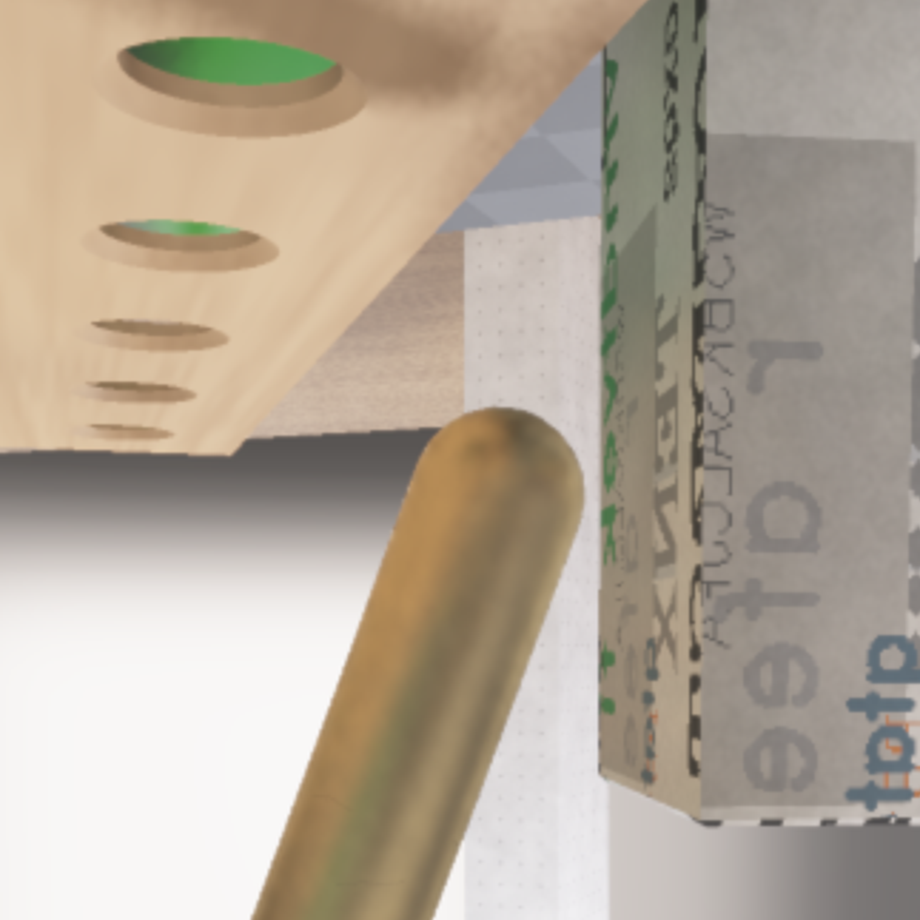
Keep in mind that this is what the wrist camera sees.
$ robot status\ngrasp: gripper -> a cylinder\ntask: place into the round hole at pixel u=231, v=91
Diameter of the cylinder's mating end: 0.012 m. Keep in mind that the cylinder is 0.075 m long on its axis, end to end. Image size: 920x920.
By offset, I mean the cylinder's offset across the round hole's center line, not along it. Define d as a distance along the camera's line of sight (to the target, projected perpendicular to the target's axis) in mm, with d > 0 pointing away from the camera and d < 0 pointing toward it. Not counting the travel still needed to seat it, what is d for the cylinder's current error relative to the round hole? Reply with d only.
13.5
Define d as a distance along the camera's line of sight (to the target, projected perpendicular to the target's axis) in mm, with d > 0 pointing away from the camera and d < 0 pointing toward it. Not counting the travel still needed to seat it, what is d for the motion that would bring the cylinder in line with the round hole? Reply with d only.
-13.5
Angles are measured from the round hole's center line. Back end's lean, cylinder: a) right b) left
b
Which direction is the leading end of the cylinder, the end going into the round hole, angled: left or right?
right
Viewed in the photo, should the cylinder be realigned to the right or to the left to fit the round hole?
Left
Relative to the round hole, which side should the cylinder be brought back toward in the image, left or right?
Left
